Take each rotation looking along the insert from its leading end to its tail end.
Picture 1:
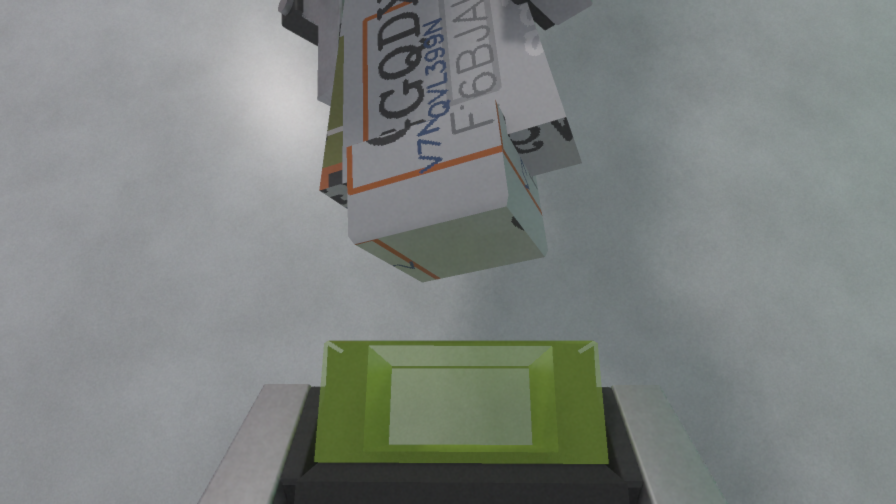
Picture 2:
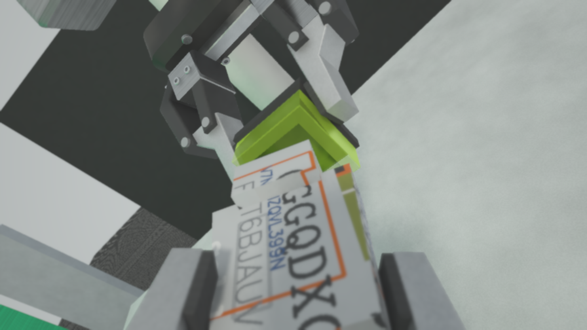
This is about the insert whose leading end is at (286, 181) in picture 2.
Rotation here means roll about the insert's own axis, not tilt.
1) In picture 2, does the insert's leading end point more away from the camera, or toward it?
Away
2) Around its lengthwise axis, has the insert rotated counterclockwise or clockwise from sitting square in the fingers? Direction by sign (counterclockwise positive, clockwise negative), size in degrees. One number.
-22
